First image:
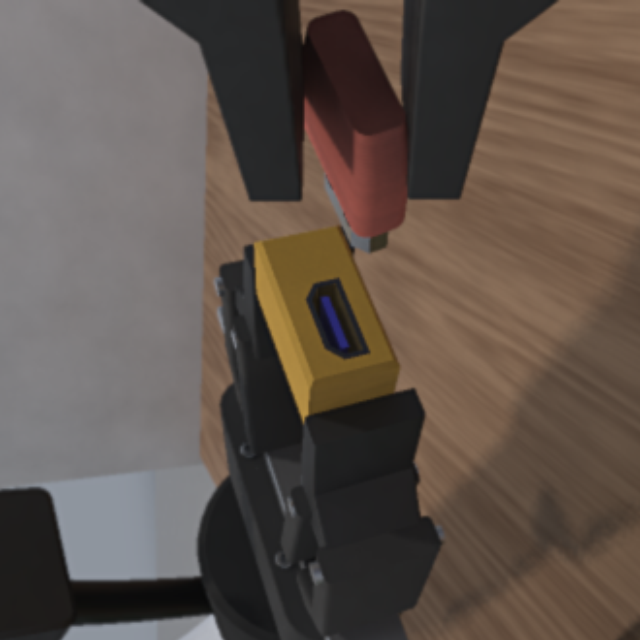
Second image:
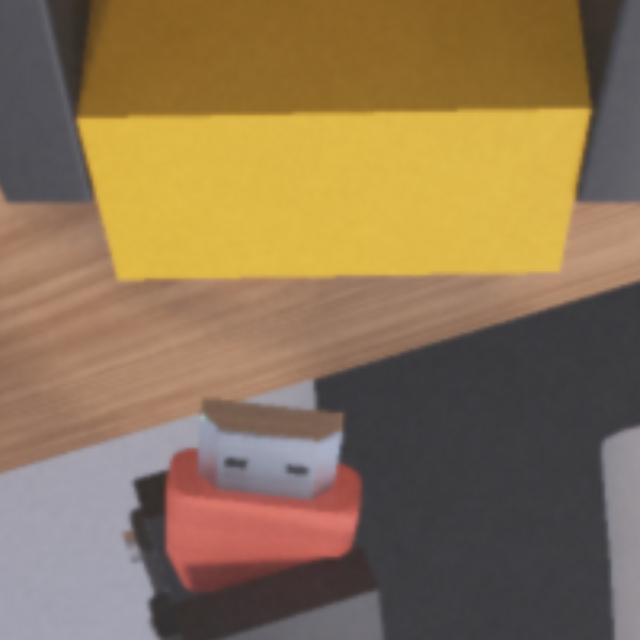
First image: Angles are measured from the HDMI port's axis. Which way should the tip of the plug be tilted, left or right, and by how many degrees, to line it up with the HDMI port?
Left, 3.2 degrees
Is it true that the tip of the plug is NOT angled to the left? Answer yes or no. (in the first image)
yes
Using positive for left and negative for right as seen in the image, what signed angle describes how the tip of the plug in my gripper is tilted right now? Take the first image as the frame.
-3.2°
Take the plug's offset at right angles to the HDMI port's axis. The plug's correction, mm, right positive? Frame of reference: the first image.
-1.0 mm
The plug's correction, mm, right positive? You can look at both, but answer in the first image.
-1.0 mm
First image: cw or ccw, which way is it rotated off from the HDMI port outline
ccw
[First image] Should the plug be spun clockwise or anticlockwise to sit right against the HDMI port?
clockwise
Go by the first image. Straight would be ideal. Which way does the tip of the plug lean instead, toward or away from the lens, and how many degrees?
Away from the lens, 10.0°
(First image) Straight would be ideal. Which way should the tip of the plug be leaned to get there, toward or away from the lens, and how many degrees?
Toward the lens, 10.0°
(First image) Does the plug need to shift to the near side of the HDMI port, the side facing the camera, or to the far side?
far
